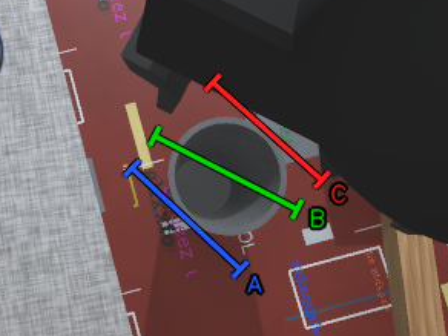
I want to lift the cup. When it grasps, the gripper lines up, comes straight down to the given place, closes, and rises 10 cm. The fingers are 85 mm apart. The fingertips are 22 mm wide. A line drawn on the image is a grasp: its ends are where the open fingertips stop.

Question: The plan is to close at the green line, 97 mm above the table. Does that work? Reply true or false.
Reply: false
